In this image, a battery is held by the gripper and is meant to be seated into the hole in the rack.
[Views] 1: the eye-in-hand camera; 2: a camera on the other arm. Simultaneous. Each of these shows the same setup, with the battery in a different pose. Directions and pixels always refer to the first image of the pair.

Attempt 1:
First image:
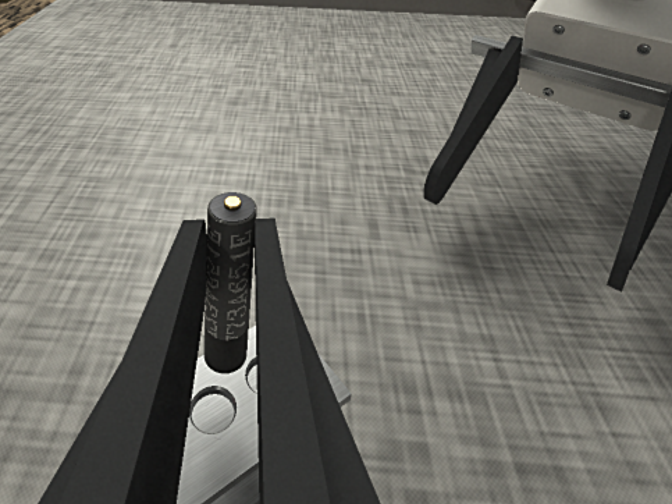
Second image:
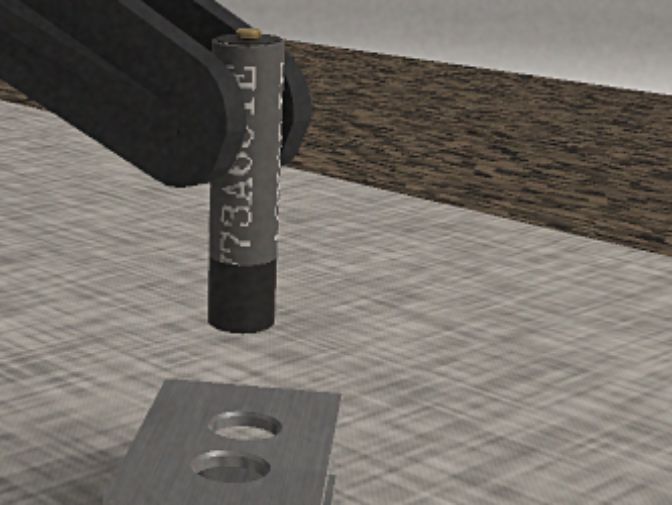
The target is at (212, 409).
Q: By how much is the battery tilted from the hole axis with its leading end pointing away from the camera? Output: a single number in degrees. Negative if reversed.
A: -0.3
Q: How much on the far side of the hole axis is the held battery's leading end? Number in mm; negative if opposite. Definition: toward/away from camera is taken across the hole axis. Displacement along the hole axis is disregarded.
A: 0.6
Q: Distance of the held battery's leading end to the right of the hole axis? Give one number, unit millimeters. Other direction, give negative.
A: 3.2
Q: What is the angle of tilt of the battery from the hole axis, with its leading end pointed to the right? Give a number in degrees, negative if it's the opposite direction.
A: -2.1

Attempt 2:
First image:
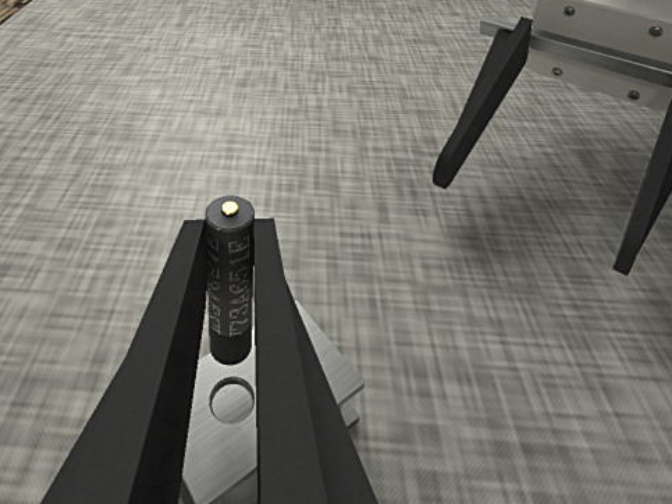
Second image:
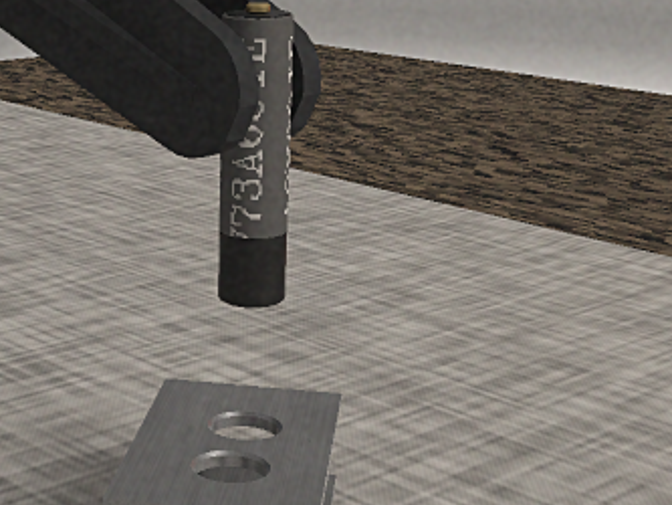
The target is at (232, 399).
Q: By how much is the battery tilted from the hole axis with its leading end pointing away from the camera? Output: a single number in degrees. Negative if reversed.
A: 0.9
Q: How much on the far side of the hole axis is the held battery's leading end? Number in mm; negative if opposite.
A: 0.2
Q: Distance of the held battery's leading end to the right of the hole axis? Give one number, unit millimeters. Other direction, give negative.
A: 0.1
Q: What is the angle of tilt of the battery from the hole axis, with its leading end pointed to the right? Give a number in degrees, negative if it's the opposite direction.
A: -1.0

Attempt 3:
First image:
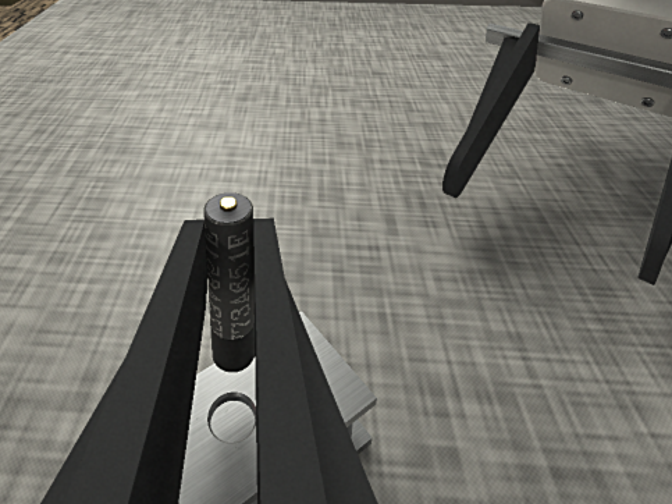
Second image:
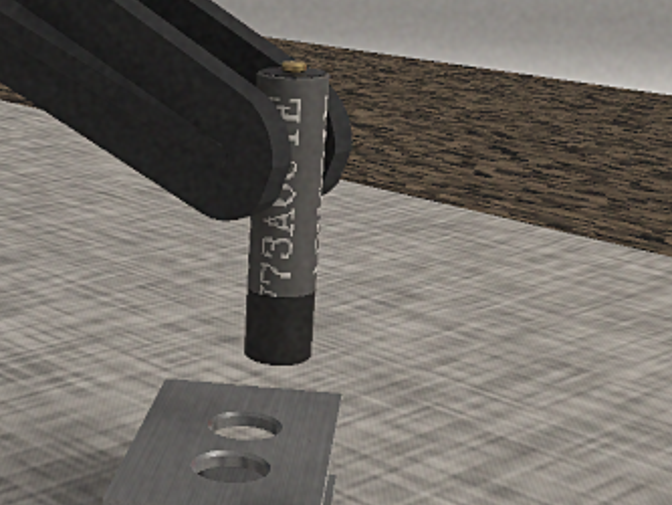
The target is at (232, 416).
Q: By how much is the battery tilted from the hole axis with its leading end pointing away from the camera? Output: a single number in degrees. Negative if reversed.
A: 0.0
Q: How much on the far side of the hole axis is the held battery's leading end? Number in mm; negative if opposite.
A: 6.1
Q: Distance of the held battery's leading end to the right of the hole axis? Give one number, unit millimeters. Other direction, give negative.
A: 0.8
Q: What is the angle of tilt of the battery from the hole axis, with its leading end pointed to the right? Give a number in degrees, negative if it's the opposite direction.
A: 0.3

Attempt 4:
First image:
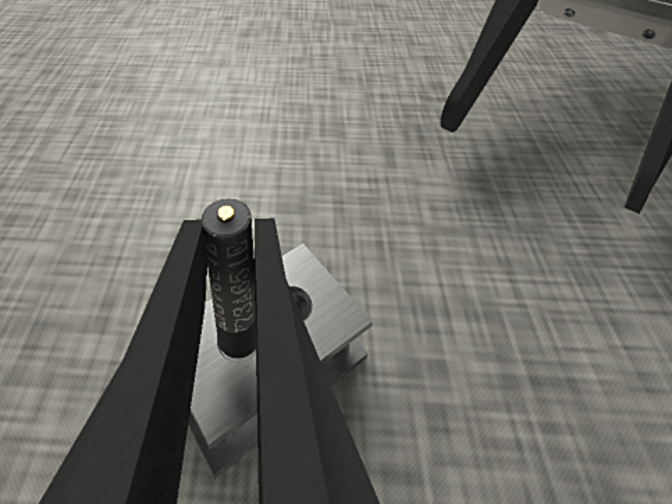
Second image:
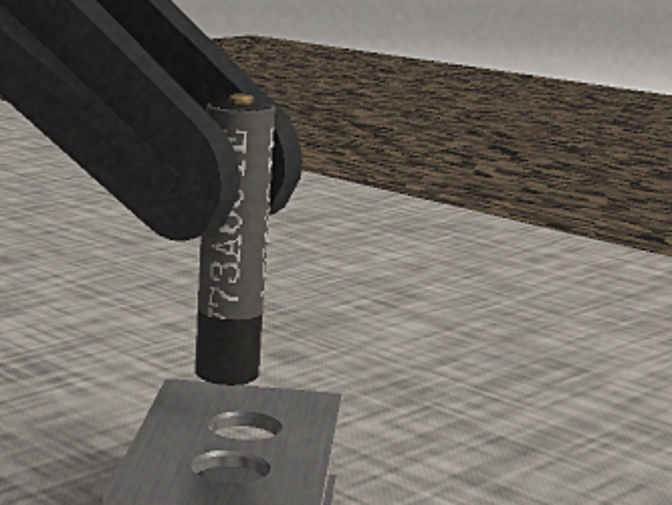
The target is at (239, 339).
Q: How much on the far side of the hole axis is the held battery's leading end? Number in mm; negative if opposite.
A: -4.1
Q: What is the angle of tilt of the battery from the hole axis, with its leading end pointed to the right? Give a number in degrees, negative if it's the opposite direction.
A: 0.9

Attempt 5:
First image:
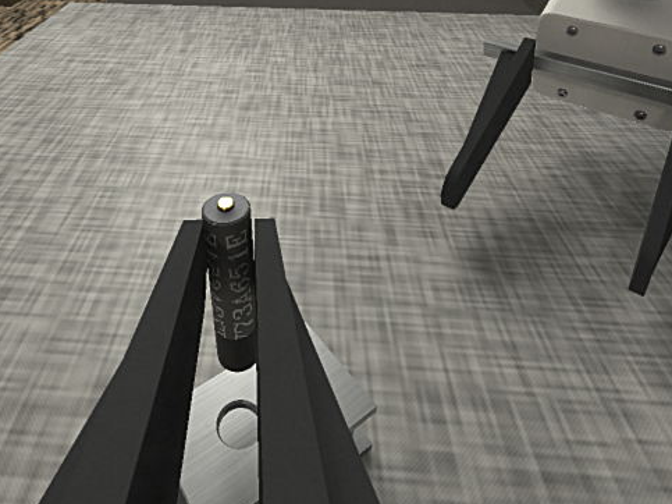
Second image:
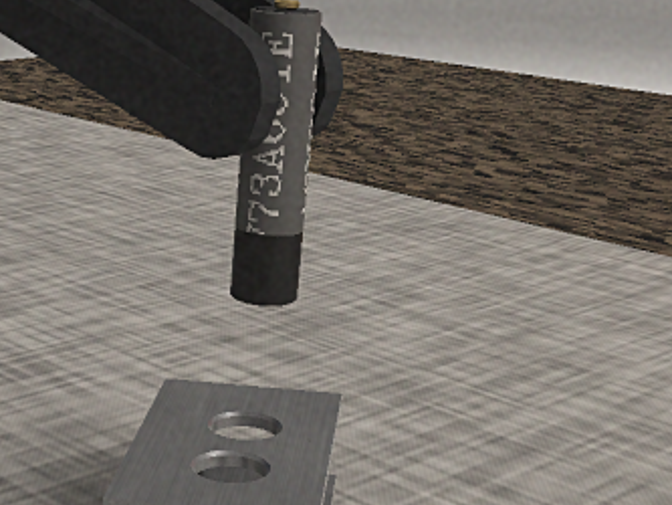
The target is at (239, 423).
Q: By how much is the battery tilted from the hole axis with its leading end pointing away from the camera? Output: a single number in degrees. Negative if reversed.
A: 0.0
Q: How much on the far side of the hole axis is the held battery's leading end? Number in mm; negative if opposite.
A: 2.5
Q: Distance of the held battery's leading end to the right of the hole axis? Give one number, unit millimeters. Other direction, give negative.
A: 0.1
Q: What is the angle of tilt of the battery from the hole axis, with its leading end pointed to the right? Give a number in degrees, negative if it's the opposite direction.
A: 2.8

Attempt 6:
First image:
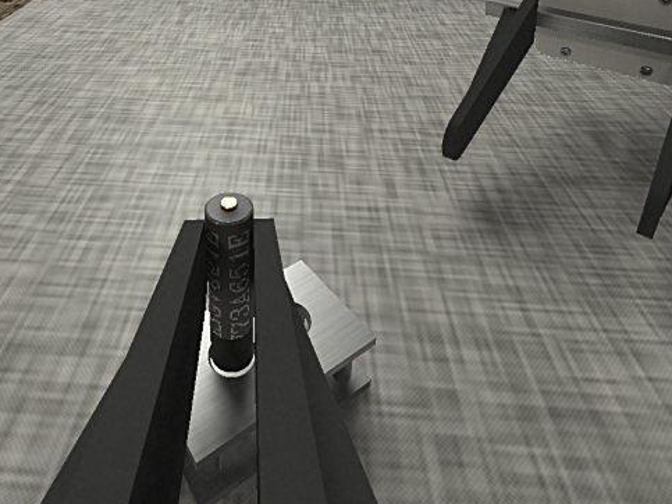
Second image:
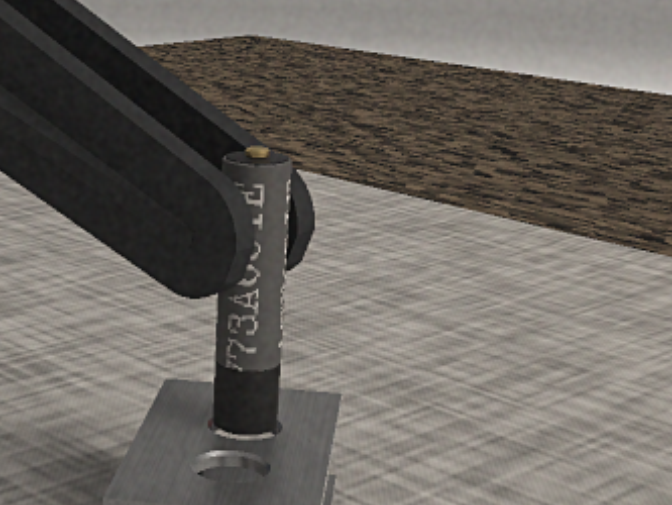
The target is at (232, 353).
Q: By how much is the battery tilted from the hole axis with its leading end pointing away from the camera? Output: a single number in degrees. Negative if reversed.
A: 0.0
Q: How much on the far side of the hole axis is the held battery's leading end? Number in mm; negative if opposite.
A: 0.0
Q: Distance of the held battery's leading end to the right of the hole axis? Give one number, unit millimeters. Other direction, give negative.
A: 0.0
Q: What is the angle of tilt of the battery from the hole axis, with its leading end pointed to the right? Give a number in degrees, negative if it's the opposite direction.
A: 0.0
